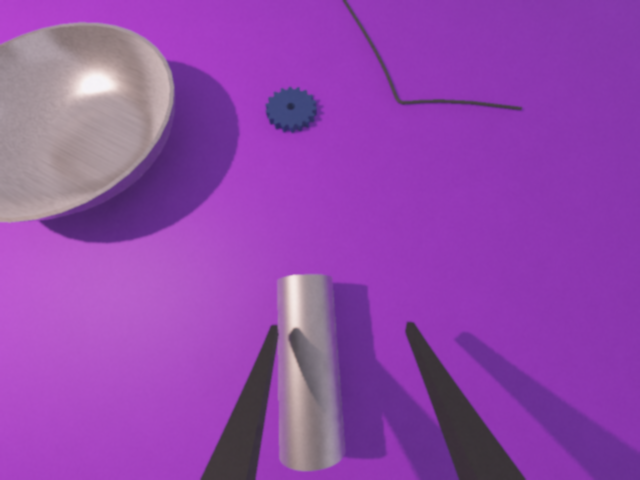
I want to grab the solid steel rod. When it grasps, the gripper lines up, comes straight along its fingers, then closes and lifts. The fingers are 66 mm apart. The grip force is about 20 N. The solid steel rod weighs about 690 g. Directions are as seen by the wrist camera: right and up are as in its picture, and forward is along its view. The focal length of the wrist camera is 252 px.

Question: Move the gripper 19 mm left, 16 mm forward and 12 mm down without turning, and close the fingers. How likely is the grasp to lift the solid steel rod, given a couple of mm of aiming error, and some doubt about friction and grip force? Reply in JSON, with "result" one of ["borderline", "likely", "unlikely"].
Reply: {"result": "likely"}

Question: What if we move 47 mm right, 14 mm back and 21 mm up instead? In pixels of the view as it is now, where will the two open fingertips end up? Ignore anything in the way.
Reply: (375, 293) and (518, 290)

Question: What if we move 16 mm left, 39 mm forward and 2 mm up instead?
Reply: (264, 305) and (362, 303)

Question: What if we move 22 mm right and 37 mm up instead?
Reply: (320, 258) and (448, 255)
